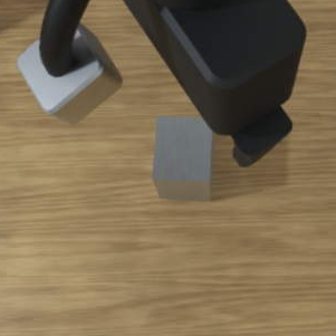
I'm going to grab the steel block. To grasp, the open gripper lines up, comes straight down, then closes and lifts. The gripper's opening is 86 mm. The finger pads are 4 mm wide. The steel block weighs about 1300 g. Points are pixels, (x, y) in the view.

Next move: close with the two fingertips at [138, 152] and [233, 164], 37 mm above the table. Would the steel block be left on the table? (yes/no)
no
